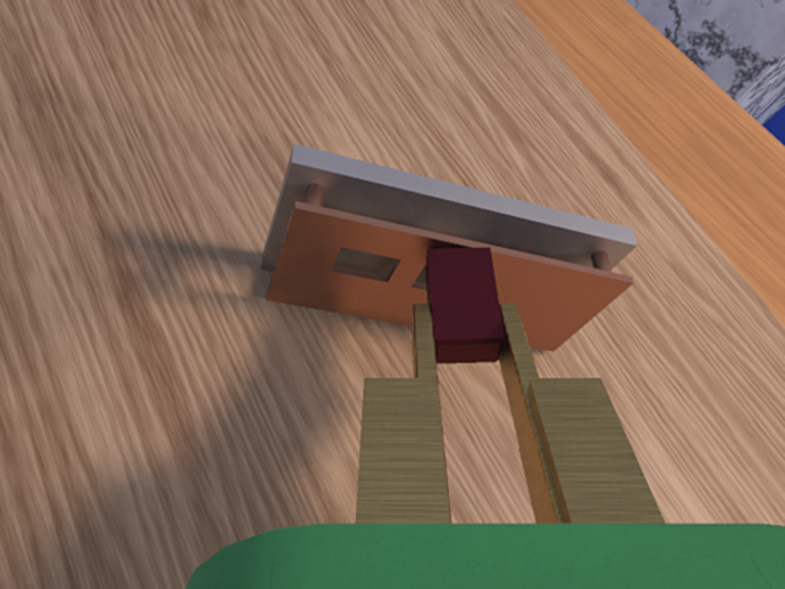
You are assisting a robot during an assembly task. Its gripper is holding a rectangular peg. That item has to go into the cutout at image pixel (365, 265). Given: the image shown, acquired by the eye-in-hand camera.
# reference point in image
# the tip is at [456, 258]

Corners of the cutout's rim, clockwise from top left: [341, 247], [401, 259], [387, 282], [330, 271]
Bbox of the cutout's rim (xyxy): [330, 247, 401, 282]
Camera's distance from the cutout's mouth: 17.7 cm
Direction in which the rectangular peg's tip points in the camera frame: [-0.03, -0.82, 0.57]
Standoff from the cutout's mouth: 0 mm
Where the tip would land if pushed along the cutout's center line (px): [456, 257]
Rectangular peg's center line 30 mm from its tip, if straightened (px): [463, 354]
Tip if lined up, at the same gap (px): [365, 266]
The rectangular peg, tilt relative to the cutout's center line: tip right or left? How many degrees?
Left, 2.0°
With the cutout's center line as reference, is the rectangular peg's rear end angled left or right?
Right
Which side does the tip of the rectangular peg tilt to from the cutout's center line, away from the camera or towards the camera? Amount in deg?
Away, 0.8°
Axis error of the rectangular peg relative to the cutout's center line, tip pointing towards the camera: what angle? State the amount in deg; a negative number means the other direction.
-0.8
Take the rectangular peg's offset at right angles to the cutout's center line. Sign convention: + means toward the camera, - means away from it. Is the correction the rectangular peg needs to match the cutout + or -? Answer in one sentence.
The correction is -.
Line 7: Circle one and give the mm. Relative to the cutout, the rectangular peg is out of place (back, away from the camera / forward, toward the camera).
Forward, toward the camera, 3 mm
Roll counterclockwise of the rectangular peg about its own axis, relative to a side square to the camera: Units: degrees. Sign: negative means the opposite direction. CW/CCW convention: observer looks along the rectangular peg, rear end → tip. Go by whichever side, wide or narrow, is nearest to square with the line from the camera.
-8.8
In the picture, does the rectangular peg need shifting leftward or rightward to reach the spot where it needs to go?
It needs shifting leftward.
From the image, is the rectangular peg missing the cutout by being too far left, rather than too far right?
No
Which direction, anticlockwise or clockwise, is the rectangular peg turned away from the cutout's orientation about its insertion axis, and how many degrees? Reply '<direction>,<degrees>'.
anticlockwise,19.1
